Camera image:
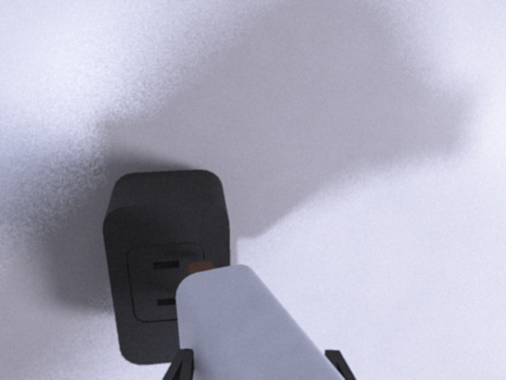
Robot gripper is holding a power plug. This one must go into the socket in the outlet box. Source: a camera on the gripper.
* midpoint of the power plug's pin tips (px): [199, 284]
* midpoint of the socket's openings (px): [167, 283]
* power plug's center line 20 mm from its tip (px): [221, 322]
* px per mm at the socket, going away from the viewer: 2.9
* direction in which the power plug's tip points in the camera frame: [-0.36, -0.29, 0.88]
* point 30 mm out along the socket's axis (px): [165, 361]
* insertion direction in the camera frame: [-0.13, -0.42, 0.90]
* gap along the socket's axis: 3.6 mm
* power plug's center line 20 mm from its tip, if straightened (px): [202, 333]
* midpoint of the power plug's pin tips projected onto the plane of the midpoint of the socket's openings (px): [199, 276]
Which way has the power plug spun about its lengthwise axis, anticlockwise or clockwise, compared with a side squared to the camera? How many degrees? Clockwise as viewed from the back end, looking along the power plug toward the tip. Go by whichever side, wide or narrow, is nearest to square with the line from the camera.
23° clockwise
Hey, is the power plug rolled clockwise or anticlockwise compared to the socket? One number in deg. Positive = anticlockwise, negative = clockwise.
0
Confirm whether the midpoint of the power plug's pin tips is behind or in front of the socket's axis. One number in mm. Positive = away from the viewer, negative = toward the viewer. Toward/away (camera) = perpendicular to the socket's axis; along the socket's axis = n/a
-2.0
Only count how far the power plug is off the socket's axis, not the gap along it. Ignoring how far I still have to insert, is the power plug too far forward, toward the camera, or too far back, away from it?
It's too far forward.
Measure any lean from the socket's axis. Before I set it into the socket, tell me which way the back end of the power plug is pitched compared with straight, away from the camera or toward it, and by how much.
Toward the camera by 7°
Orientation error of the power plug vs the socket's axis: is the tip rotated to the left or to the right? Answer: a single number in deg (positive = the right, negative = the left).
-13
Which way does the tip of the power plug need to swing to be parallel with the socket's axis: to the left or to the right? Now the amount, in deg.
13° right
